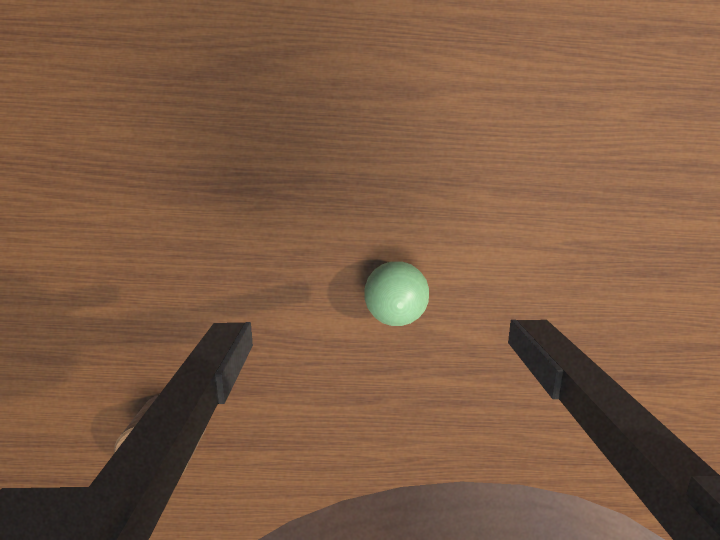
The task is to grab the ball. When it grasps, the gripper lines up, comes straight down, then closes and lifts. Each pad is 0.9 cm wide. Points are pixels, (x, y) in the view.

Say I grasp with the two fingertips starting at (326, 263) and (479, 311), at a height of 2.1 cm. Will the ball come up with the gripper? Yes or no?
Yes

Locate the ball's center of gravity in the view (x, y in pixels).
(396, 293)
